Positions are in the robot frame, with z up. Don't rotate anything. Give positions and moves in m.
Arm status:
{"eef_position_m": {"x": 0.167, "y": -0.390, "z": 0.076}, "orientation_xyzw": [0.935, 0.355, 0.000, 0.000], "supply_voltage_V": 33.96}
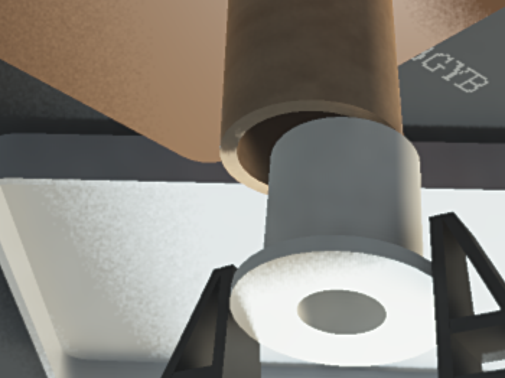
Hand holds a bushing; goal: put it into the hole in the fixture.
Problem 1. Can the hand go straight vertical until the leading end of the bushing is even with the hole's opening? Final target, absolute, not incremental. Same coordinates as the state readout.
{"x": 0.167, "y": -0.390, "z": 0.075}
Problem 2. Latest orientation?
[0.935, 0.355, 0.000, 0.000]
